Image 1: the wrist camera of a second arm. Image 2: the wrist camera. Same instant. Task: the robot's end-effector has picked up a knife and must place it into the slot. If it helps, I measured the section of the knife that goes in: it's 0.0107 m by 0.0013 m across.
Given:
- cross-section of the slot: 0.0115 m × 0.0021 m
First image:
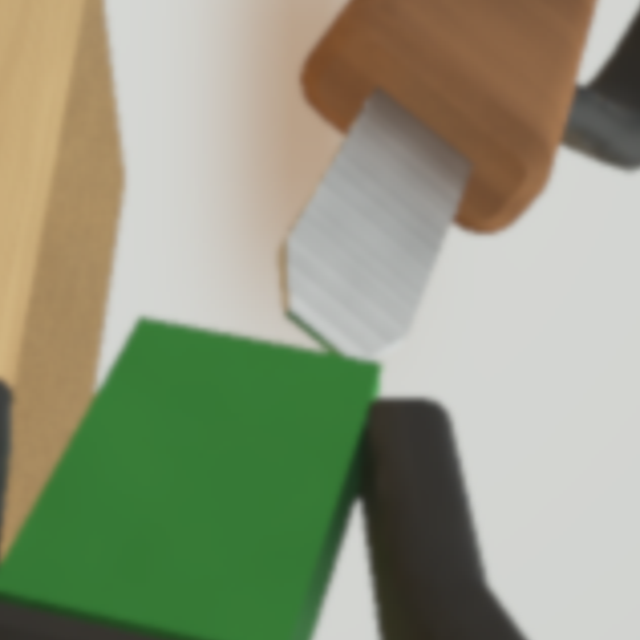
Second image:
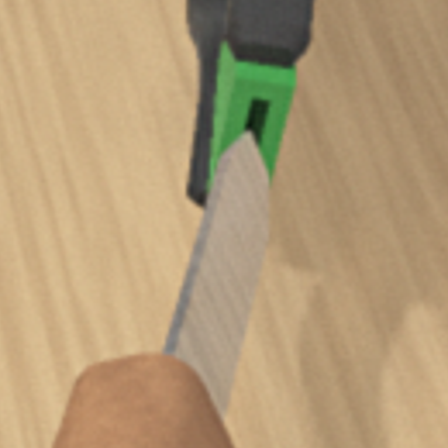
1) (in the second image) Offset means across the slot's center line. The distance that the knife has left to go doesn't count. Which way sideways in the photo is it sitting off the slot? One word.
right

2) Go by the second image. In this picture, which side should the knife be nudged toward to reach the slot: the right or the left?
It should be nudged toward the left.

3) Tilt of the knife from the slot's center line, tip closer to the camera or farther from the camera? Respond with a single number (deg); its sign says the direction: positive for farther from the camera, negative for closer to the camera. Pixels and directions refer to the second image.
+1

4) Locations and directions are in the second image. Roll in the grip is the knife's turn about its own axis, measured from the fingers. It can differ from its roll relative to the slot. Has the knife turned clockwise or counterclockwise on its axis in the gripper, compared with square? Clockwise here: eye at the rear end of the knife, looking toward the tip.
Counterclockwise

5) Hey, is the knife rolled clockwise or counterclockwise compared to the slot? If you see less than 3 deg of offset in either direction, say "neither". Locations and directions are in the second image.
Counterclockwise

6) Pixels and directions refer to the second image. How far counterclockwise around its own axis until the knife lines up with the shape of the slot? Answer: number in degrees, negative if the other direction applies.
-32

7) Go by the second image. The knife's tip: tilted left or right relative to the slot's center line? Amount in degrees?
Right, 7 deg

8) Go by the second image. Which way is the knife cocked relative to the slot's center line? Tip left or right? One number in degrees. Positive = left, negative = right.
-7

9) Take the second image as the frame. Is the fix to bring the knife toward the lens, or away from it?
Away from the lens, 3 mm.

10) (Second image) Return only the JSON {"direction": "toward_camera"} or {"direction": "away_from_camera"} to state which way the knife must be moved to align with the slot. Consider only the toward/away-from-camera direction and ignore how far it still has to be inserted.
{"direction": "away_from_camera"}
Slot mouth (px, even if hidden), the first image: (255, 381)
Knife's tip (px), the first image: (319, 339)
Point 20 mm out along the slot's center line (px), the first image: (317, 239)
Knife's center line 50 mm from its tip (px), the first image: (427, 117)
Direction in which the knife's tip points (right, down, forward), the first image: [-0.29, 0.24, -0.93]
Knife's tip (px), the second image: (256, 153)
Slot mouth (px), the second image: (250, 143)
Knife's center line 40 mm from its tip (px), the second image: (190, 398)
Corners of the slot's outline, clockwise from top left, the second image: (251, 97), (271, 100), (249, 187), (230, 184)
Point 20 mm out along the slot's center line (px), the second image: (244, 255)
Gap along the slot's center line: 6 mm
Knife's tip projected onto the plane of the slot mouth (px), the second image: (258, 121)
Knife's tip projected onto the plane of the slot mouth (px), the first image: (300, 387)
